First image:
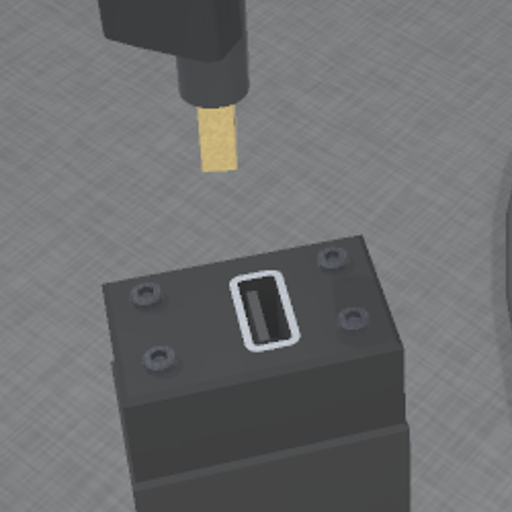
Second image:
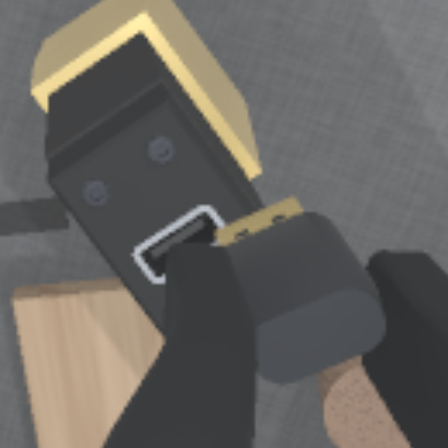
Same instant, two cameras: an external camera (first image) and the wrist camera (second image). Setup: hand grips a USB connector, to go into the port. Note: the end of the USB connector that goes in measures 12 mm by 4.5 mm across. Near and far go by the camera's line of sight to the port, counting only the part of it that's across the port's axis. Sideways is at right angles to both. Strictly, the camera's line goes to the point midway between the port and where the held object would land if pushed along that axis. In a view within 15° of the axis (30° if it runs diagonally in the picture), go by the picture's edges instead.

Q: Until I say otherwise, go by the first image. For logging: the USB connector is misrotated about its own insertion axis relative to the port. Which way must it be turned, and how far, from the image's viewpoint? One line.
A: counterclockwise 9.3 degrees
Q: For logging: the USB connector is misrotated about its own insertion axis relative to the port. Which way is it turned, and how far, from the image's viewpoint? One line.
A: clockwise 9.3 degrees
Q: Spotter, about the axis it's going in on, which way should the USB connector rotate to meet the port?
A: Counterclockwise
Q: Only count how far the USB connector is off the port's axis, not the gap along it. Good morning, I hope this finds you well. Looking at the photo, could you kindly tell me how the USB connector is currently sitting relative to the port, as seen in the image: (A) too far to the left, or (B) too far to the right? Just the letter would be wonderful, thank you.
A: A
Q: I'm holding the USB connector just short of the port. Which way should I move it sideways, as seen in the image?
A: Right.
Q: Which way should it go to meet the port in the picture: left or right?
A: Right
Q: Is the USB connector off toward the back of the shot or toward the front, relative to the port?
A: Toward the back
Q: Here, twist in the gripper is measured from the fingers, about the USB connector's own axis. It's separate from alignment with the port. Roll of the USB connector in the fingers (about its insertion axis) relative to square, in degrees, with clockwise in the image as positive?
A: -27.7°
